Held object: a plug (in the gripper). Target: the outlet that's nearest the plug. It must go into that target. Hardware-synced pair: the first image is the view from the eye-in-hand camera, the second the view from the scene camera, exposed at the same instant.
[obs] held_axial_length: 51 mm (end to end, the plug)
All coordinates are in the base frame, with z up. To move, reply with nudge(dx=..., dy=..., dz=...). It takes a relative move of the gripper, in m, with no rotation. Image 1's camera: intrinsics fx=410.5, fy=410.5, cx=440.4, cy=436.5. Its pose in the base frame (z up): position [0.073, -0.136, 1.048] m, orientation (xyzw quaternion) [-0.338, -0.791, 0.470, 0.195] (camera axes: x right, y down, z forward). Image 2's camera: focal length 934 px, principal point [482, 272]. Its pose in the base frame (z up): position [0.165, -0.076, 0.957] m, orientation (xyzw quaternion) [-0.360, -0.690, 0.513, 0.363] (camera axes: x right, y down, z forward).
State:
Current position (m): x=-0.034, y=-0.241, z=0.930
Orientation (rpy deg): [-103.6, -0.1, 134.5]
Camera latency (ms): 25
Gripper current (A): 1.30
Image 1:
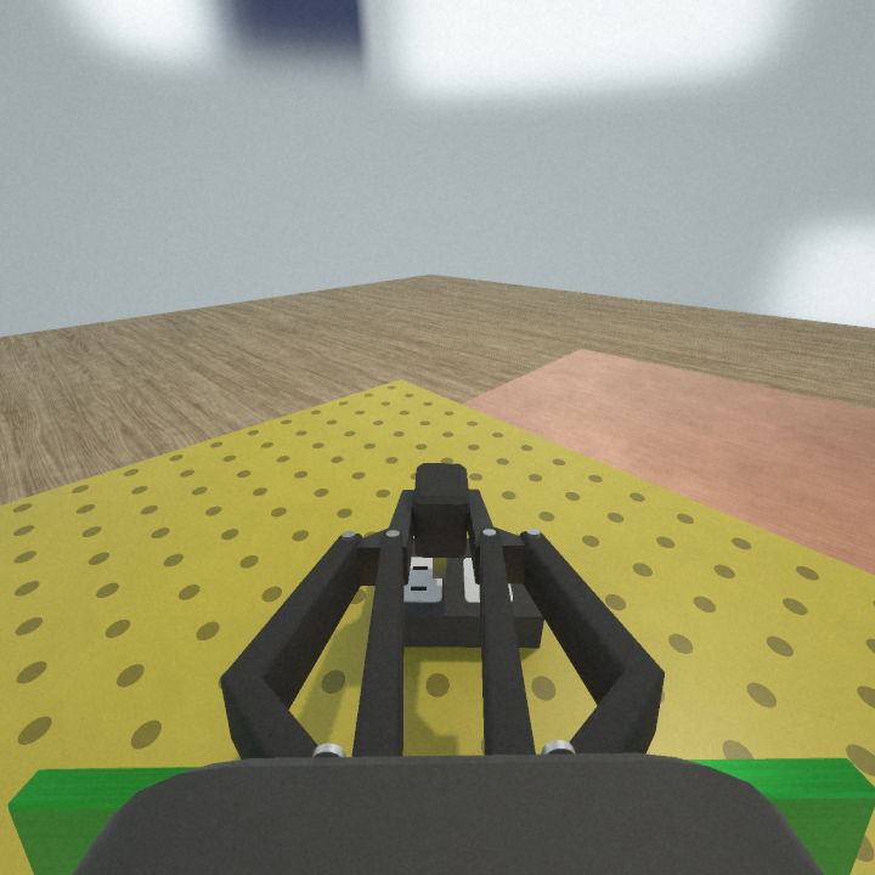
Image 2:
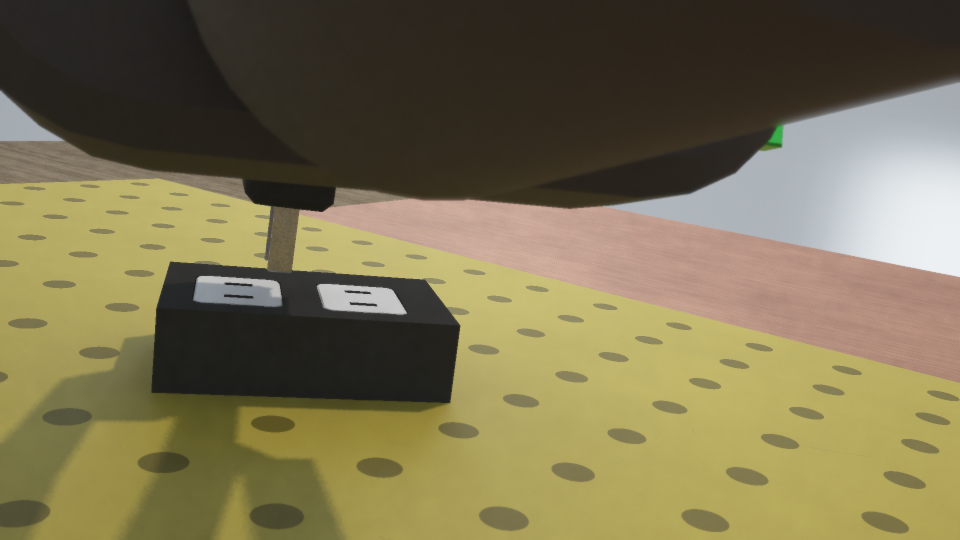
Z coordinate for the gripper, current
0.930
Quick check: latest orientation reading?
[-103.6, -0.1, 134.5]
